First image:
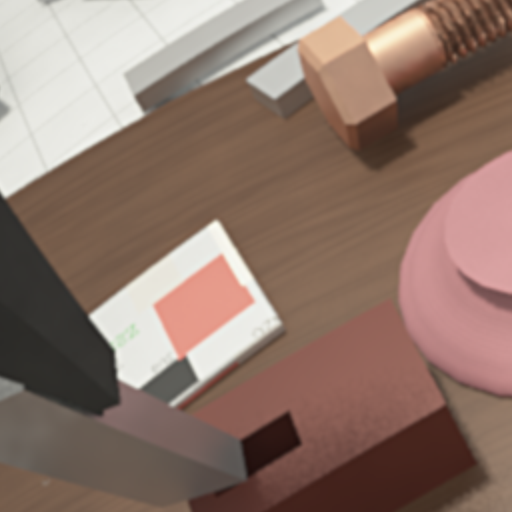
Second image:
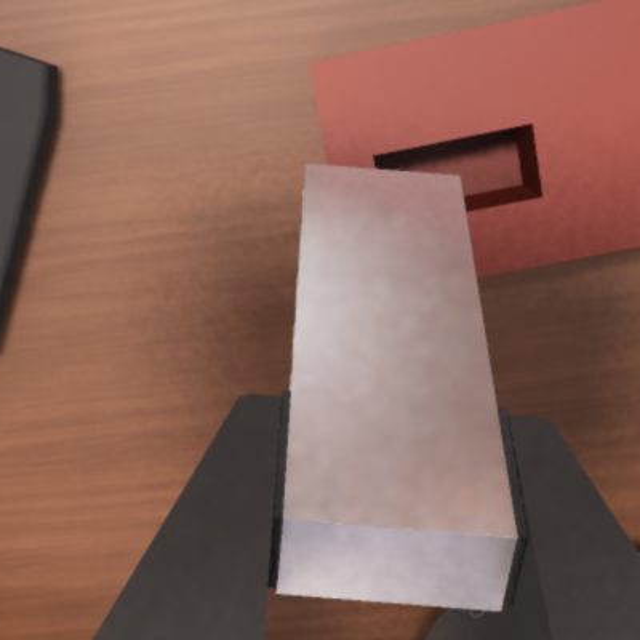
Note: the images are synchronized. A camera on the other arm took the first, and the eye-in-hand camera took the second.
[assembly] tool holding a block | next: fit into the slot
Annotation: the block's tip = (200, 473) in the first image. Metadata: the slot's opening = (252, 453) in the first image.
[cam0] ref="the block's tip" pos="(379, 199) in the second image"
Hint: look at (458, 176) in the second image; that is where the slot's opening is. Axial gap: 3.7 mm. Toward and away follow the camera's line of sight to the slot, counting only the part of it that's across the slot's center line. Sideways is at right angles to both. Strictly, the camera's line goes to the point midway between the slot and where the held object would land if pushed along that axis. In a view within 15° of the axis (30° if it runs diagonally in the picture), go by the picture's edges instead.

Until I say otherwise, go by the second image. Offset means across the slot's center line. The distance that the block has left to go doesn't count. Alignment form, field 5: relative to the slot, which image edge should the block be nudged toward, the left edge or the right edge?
Right edge
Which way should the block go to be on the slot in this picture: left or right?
right
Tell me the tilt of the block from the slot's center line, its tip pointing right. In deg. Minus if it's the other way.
1
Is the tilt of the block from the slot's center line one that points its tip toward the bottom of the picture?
no
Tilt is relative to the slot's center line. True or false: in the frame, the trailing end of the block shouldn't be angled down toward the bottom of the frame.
True
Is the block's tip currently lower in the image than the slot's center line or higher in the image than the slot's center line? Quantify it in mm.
lower, 2.6 mm
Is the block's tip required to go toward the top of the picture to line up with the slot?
yes
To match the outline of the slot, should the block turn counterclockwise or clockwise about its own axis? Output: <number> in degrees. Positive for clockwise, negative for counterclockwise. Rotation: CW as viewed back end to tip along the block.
-16
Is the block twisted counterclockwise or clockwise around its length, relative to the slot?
clockwise
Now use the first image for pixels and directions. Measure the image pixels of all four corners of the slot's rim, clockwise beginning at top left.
(204, 462), (289, 409), (303, 444), (215, 498)
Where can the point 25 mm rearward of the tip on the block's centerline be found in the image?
(135, 449)
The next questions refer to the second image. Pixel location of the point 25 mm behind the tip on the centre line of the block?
(383, 297)
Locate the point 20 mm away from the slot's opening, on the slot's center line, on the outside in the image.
(475, 191)
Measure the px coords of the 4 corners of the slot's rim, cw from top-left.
(372, 155), (532, 123), (542, 197), (385, 228)
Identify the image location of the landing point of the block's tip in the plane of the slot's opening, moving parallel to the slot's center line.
(378, 196)
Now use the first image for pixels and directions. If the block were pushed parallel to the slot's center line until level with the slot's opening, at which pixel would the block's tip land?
(209, 482)
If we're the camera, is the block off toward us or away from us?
away from us
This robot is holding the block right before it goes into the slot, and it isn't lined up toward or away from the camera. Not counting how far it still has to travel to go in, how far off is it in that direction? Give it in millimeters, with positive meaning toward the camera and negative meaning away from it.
-3.0 mm
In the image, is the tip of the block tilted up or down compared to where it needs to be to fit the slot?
up
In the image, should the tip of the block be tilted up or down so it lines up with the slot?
down
